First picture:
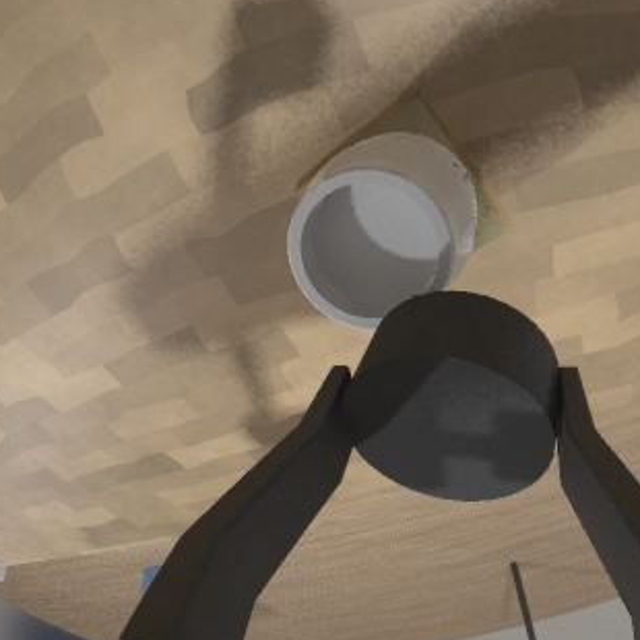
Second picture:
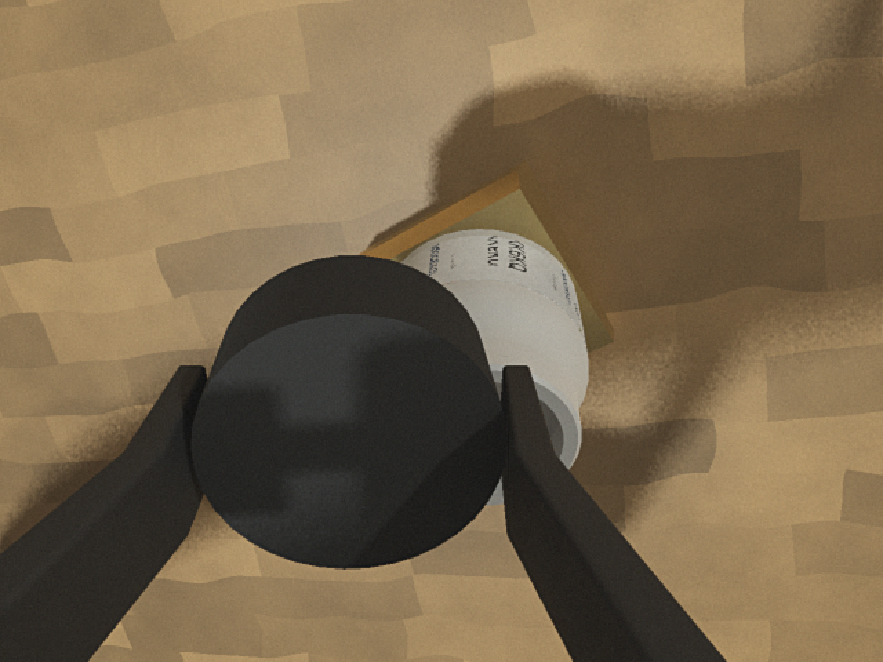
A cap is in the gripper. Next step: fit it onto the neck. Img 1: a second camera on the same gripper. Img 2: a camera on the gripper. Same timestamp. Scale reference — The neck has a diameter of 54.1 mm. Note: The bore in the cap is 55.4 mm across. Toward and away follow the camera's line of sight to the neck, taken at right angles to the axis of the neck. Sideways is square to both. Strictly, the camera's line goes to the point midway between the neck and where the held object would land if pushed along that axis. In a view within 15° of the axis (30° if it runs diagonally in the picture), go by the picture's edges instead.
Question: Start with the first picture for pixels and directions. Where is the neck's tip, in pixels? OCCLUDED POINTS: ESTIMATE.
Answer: (367, 253)
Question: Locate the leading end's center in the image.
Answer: (463, 371)
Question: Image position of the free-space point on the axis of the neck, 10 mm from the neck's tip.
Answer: (360, 264)
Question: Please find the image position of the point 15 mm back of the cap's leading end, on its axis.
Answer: (453, 405)
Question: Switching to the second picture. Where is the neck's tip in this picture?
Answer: (479, 443)
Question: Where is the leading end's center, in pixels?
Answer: (354, 378)
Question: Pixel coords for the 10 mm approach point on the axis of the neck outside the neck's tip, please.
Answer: (479, 472)
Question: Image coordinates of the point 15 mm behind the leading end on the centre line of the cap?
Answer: (354, 416)
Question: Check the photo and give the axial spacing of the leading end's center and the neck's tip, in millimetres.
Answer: 13.9
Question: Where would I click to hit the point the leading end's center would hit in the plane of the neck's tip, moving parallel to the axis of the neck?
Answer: (363, 339)
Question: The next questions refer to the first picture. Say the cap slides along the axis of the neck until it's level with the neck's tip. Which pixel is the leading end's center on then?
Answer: (465, 349)
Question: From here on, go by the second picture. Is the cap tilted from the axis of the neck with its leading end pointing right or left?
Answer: left
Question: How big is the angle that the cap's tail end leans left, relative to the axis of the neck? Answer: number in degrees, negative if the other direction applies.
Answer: -7
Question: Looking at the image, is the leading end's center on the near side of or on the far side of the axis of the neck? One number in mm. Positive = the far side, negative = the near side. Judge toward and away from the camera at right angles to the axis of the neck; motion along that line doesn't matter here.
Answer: -31.7
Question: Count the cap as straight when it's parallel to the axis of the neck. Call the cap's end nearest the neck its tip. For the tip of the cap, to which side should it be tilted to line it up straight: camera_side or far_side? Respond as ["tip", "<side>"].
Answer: ["tip", "camera_side"]
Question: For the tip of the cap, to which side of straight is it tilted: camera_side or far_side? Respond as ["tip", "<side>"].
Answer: ["tip", "far_side"]
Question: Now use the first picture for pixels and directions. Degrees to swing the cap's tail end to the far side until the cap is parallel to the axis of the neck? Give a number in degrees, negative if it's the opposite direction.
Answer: -12
